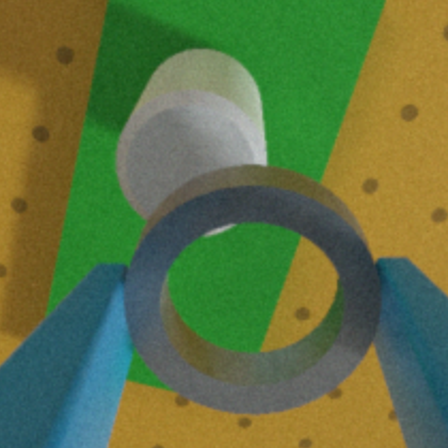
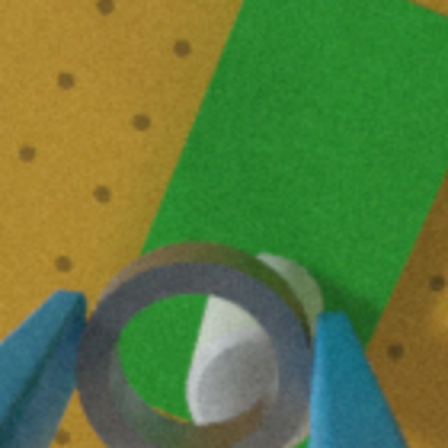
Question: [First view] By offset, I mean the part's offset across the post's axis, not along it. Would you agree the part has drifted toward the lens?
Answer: No
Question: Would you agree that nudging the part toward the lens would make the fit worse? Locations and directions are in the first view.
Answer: No
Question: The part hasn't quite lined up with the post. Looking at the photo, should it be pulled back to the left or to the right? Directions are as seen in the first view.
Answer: It should be pulled back to the left.
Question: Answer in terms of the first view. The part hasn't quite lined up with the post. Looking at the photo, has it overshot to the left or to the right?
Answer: It has overshot to the right.
